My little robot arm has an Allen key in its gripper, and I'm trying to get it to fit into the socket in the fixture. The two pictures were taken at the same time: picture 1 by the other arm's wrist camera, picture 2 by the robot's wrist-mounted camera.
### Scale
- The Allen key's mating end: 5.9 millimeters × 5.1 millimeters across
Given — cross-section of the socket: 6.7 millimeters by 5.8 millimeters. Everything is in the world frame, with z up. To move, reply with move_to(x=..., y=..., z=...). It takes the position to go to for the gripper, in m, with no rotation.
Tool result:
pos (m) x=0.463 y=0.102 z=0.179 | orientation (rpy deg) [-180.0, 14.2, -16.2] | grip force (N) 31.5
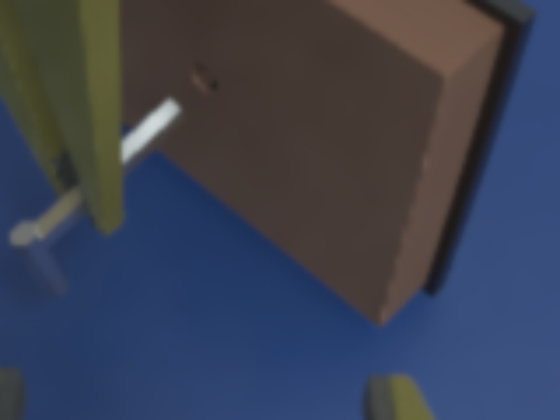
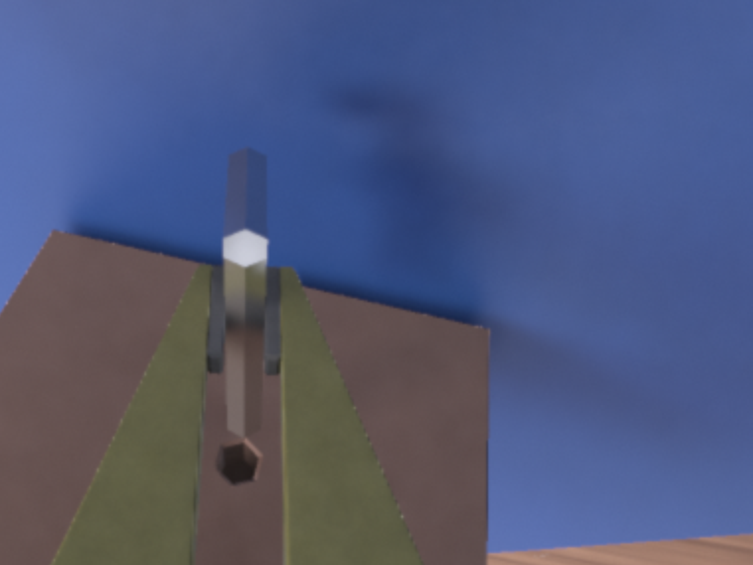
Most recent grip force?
31.5 N
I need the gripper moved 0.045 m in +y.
move_to(x=0.463, y=0.147, z=0.179)
